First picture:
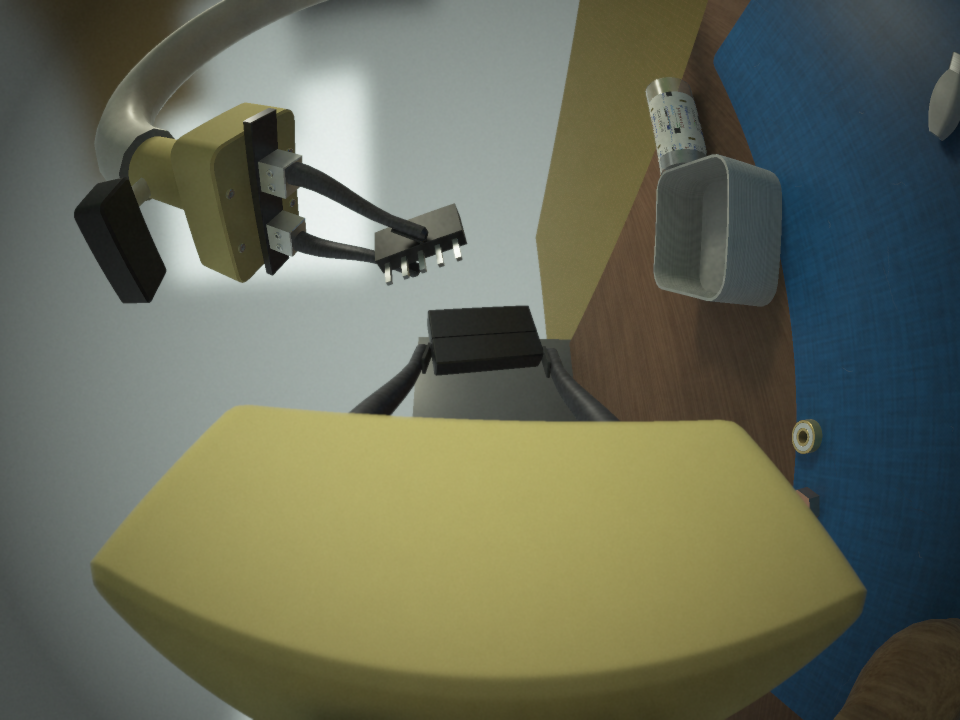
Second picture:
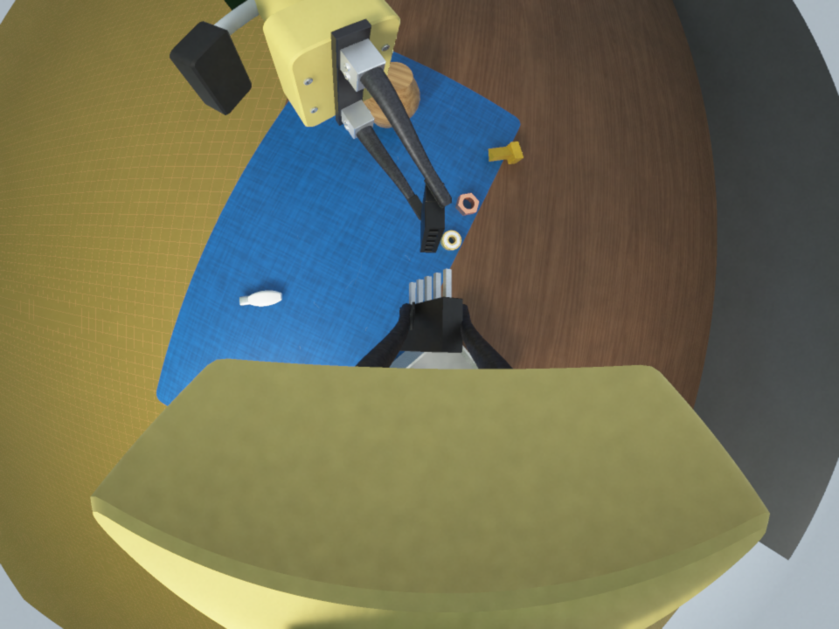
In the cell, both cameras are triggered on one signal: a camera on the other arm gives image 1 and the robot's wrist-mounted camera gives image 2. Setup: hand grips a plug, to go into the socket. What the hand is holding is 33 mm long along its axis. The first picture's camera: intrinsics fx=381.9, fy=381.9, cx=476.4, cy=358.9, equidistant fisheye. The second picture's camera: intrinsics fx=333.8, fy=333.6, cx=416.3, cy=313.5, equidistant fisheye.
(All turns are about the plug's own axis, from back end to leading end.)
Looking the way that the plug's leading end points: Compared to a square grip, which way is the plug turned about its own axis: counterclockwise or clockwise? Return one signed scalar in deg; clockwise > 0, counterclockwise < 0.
29
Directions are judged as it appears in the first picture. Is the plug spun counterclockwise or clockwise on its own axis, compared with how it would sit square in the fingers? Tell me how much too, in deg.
29° counterclockwise
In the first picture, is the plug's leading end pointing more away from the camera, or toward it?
toward
